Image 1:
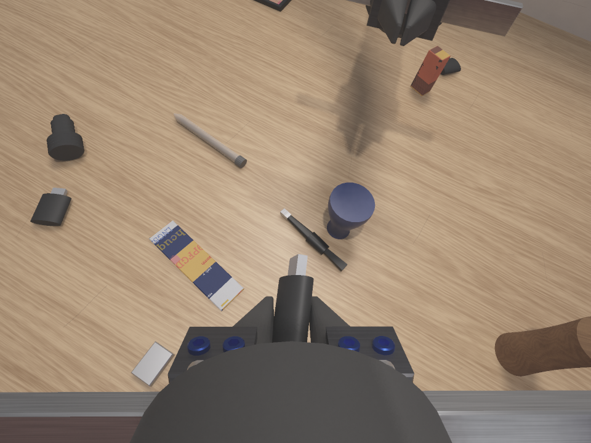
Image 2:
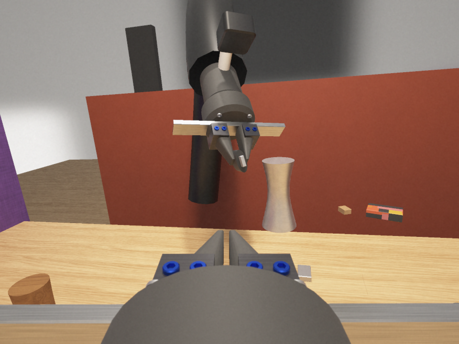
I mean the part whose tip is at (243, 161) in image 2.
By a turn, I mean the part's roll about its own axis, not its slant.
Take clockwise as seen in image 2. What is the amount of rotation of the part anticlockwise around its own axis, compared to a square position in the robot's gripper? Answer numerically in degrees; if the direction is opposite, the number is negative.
16.2
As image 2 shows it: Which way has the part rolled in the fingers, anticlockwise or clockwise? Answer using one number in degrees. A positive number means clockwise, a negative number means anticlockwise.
-16.2
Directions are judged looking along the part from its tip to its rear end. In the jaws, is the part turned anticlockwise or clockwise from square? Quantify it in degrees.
anticlockwise, 16.2 deg
